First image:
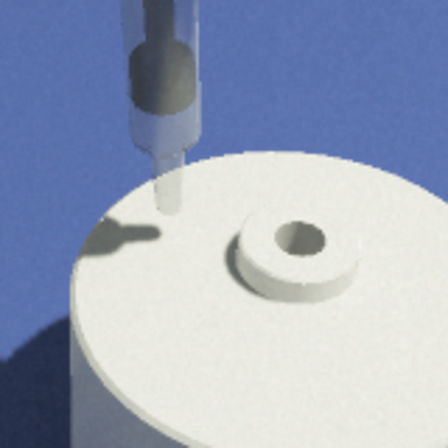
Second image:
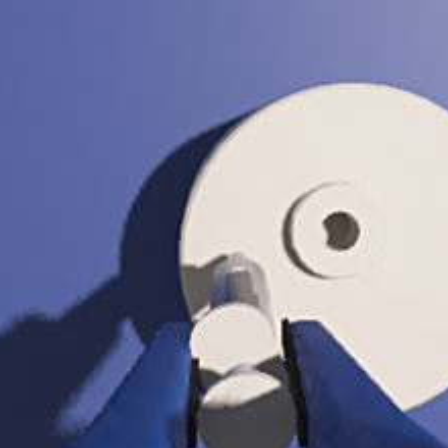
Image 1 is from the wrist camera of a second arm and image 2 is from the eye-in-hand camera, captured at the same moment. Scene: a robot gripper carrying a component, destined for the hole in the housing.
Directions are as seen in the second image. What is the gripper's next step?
Swing the component's tail end 7° toward the top of the picture, pivoting on its tip. Shift the component 19.9 mm to the right and 5.7 mm toward the top of the picture. Then push it straight in.
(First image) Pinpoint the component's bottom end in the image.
(169, 205)
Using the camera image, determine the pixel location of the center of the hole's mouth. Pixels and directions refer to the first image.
(300, 238)
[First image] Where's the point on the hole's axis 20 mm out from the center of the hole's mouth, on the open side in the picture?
(316, 133)
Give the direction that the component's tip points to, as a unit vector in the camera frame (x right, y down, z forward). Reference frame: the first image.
[0.07, 0.60, 0.80]
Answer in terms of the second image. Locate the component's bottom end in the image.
(237, 261)
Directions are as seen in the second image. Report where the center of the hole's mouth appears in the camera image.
(339, 231)
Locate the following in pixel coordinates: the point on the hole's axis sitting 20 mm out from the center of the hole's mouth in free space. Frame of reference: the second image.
(355, 244)
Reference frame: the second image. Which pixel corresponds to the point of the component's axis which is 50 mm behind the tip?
(243, 351)
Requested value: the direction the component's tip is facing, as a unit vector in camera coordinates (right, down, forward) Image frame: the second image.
[0.00, -0.30, 0.95]
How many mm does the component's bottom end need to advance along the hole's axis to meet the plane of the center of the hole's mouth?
1.2 mm
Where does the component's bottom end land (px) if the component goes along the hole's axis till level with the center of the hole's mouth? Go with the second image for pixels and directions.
(237, 260)
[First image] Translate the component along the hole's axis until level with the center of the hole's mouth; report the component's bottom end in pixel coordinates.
(168, 211)
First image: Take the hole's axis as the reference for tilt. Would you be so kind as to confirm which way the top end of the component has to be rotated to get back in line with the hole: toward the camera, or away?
Away
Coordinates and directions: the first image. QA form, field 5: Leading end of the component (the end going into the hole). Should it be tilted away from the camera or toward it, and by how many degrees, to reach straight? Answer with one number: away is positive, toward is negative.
-6°
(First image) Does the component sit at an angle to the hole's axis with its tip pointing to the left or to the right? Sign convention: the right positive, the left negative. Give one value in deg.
+4
